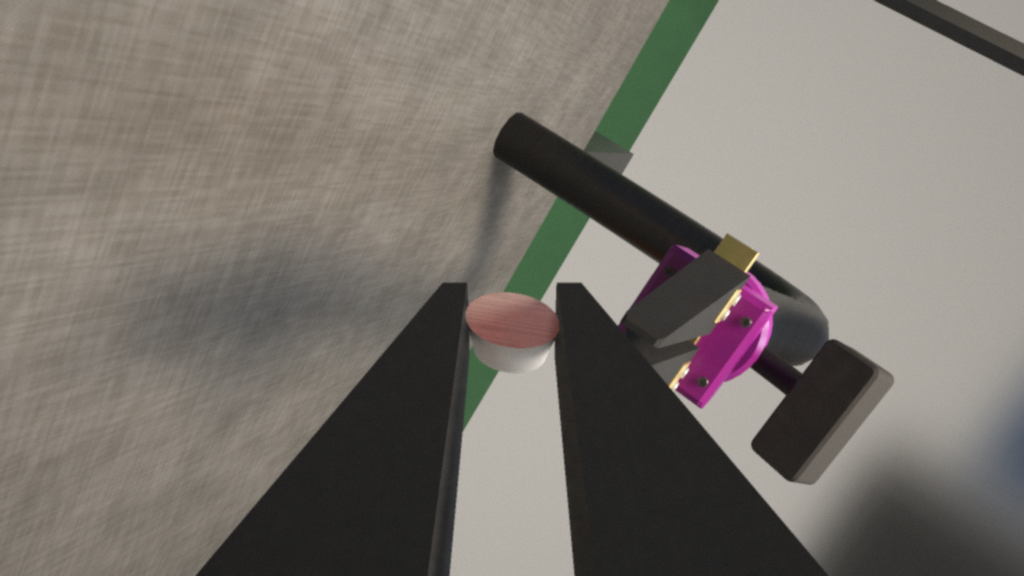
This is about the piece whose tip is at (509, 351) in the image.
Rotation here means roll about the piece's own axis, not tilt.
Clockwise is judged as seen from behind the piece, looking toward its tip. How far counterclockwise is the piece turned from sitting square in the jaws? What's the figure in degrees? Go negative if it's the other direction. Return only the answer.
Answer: -9
